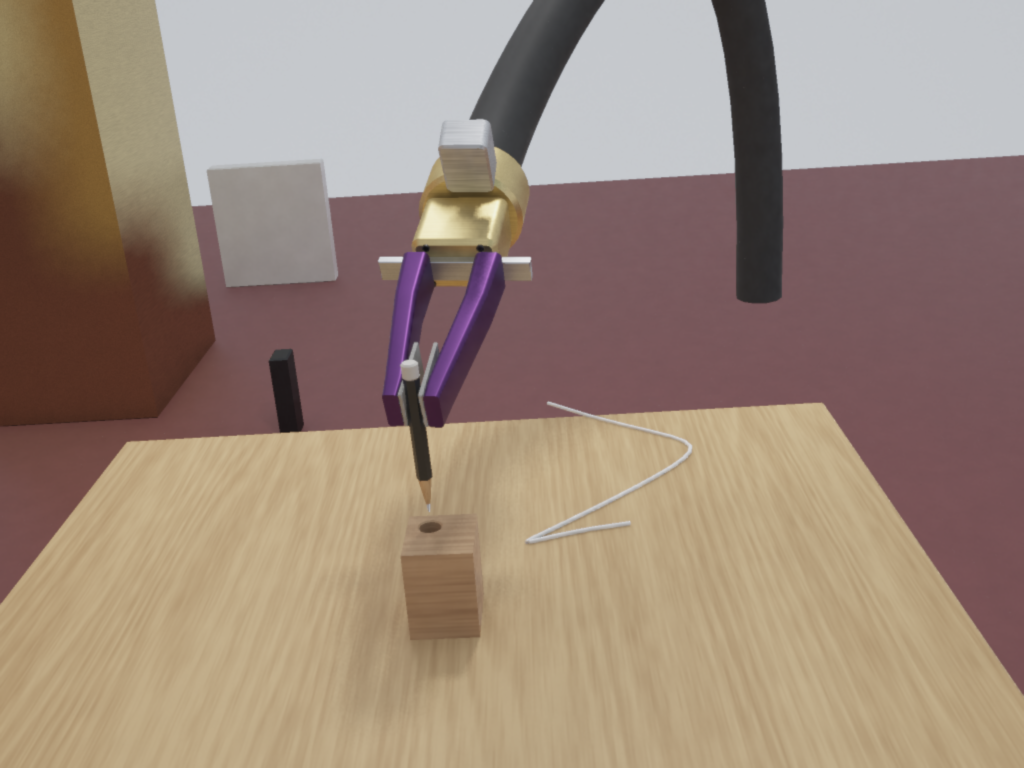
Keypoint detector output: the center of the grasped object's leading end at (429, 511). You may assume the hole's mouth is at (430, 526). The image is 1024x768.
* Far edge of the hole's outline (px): (429, 520)
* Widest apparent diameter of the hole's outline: 23 px
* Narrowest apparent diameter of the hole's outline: 11 px
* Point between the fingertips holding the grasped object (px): (413, 411)
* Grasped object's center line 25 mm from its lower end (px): (423, 472)
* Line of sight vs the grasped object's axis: 60°
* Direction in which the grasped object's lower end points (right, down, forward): [0.09, 0.91, 0.40]
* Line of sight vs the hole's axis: 61°
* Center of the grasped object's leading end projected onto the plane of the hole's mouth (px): (430, 523)
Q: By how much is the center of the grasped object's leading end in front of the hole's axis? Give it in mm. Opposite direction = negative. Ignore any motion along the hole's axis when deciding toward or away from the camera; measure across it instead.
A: -3.0
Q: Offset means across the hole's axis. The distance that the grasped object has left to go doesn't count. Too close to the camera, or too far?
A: Too far.
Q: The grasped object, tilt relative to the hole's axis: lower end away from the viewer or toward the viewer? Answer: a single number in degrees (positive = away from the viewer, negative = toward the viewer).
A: +1
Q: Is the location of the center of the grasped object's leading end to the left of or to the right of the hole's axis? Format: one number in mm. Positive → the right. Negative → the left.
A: +0.4
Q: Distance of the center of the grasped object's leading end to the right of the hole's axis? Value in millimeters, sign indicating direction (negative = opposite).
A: +0.4
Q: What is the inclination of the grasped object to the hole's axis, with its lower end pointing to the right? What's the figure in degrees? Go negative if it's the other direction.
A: +2
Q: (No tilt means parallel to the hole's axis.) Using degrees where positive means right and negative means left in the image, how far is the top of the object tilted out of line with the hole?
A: -2°
